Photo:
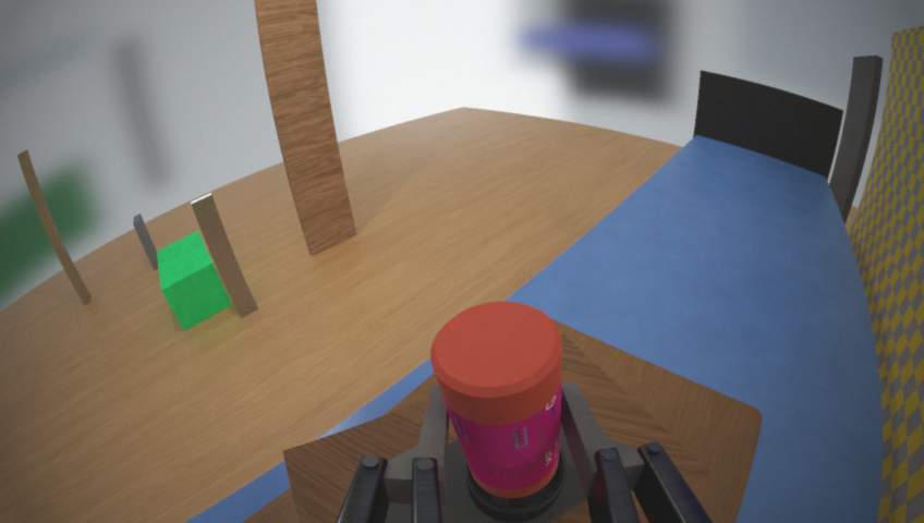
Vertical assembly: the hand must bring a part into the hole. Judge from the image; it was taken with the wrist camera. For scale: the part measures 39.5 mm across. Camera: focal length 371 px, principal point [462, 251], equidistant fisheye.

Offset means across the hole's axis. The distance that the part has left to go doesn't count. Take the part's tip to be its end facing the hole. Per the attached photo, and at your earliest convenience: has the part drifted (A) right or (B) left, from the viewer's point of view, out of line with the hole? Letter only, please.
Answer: B
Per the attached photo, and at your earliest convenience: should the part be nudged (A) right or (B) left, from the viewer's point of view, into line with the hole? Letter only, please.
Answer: A
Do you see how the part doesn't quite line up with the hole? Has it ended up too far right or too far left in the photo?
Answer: It's ended up too far left.
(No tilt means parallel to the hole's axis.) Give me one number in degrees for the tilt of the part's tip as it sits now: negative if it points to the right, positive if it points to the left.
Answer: -6.4°
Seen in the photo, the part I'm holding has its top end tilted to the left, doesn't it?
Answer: Yes
